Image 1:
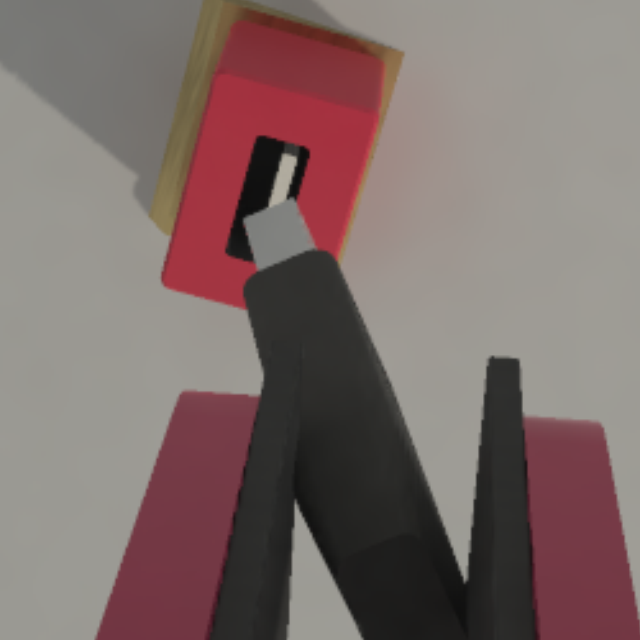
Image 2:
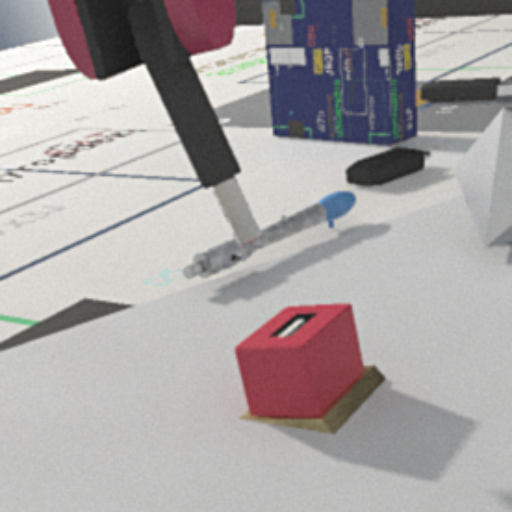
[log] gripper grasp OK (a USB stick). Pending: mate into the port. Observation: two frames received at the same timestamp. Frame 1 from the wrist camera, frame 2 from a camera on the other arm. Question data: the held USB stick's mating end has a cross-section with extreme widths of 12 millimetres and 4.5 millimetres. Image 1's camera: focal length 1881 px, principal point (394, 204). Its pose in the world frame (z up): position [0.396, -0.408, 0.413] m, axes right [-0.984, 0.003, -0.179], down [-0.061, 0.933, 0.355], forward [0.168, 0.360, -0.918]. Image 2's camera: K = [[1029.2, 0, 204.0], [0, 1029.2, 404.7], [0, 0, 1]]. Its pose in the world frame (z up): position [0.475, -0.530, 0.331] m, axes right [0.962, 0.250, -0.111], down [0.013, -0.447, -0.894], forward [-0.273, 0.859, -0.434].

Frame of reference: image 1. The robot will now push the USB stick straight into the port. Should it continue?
No. Tilt the USB stick's back end 14° left, pivoting on its leading end. Roll it 36° clockwise, as seen from its back end. Shift the USB stick 0.35 cm left and 0.34 cm away from the camera. Then slide it straight in.
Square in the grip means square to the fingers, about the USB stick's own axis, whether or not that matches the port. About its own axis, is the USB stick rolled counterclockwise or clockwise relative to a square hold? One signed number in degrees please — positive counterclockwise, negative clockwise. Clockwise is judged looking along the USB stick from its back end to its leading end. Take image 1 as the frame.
24
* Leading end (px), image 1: (294, 265)
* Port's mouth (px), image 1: (267, 202)
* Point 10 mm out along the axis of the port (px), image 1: (255, 248)
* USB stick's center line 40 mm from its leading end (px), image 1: (388, 558)
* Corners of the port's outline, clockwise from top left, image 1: (256, 133), (311, 148), (277, 269), (223, 254)
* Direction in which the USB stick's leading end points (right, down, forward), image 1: [-0.19, -0.44, 0.88]
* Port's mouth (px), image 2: (293, 324)
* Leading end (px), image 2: (249, 239)
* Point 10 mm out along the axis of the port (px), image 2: (283, 275)
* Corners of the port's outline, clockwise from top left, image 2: (267, 337), (296, 313), (319, 312), (290, 336)
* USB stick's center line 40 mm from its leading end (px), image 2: (154, 36)
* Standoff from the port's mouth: 1.88 cm
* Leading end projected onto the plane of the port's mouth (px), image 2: (270, 332)
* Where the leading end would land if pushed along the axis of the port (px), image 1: (312, 178)
